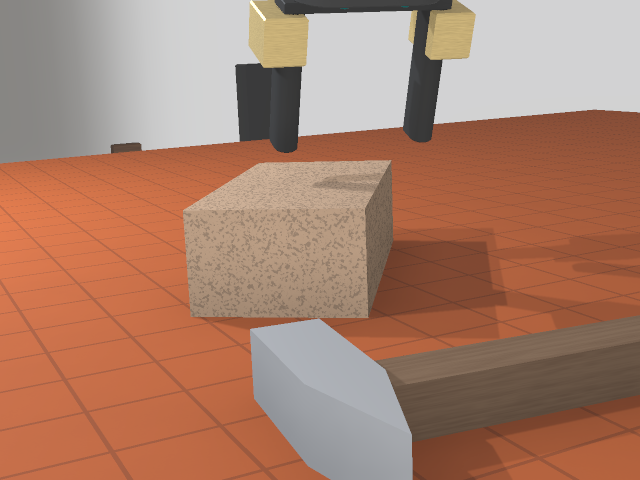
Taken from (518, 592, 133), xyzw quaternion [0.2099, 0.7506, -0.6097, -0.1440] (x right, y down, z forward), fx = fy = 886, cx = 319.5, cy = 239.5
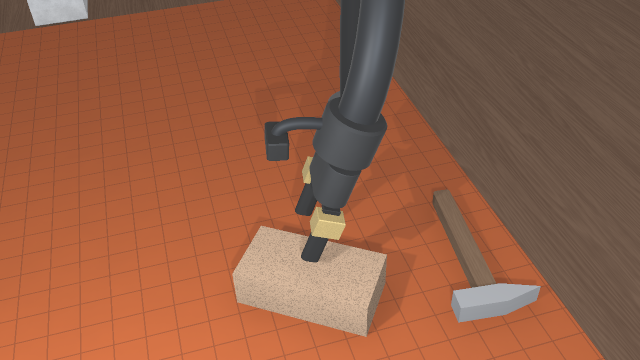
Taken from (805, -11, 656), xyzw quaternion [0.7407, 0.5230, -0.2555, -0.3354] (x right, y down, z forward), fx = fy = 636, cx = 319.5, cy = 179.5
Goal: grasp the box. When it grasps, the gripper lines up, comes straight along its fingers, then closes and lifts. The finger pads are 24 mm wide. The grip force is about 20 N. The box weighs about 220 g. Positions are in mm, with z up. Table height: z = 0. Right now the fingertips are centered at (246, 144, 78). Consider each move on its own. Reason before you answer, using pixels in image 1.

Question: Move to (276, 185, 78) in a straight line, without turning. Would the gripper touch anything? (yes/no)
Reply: Path of the gripper's tip: (351, 139) to (344, 149)
Height above the table: 78 mm to 78 mm
Nothing is in the way.
Answer: no

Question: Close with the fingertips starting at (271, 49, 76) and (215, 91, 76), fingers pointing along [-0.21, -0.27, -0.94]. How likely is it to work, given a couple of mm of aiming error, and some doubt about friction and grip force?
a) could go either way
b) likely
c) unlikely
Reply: Open fingertips: (246, 134) and (350, 131)
Their height above the table: 76 mm
Way in: clear.
Between the pads: nothing. They close 18 mm short of it.
Answer: c
